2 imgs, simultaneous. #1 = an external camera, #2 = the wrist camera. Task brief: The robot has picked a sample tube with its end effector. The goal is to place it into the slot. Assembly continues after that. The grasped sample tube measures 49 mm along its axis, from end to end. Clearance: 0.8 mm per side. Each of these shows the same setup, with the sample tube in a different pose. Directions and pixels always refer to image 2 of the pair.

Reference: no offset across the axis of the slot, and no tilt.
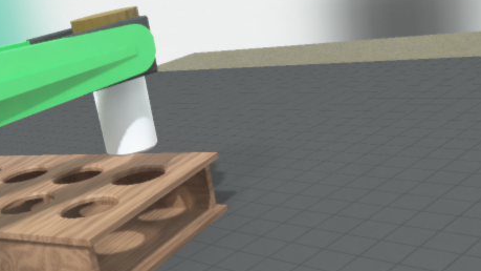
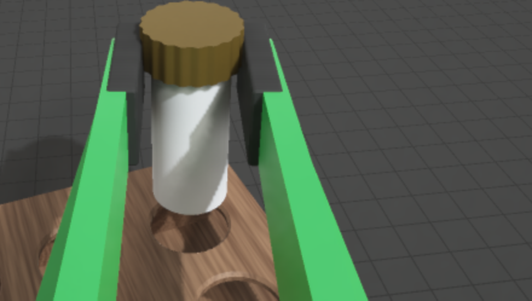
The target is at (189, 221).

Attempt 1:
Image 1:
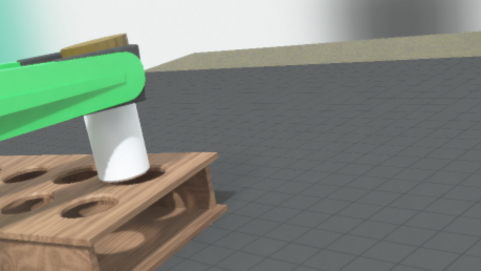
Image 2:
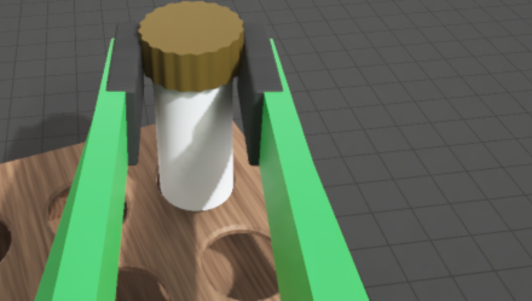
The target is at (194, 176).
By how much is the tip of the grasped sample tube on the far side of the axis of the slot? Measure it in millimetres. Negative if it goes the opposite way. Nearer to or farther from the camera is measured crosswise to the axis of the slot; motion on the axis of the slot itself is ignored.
-6

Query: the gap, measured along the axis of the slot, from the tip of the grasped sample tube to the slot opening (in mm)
2 mm

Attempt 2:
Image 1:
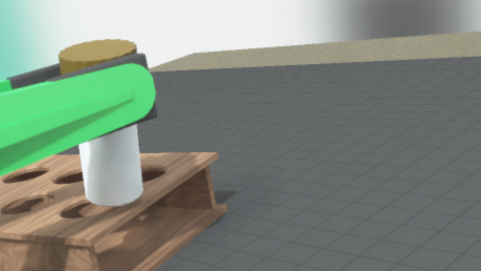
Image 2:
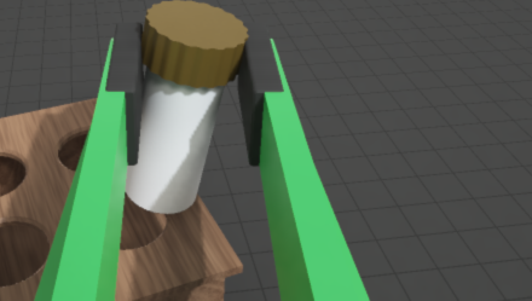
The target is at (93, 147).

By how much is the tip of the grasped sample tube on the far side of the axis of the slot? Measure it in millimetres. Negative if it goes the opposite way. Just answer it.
-23

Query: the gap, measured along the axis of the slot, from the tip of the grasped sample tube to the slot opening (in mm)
3 mm

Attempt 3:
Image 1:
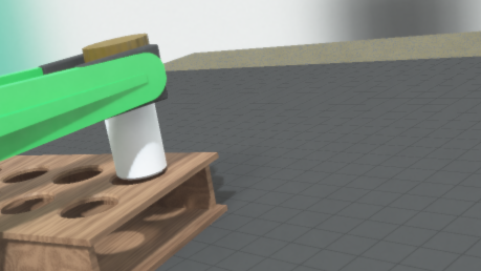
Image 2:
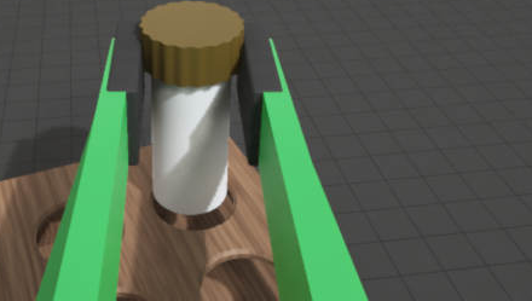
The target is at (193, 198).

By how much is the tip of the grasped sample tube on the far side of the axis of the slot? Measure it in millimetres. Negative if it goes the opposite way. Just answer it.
2

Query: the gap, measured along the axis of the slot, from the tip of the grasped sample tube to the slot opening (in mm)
0 mm

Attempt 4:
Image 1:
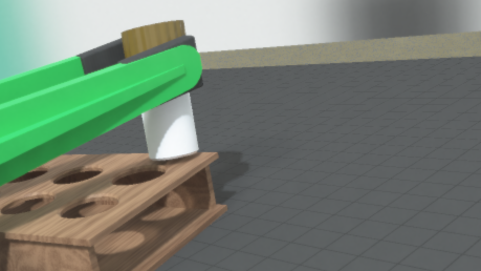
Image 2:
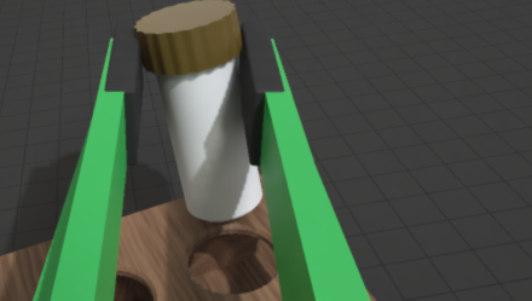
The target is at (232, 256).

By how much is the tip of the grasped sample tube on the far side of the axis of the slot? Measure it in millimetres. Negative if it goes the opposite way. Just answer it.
18

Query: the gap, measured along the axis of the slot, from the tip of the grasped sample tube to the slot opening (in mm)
2 mm

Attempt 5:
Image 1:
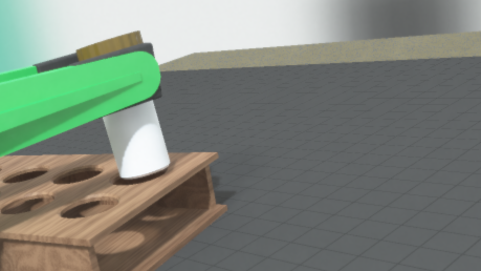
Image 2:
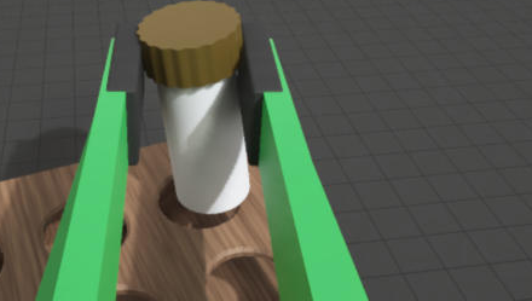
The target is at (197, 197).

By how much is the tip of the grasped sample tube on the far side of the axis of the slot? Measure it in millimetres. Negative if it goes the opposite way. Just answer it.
1

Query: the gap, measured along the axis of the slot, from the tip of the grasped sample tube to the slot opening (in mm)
1 mm
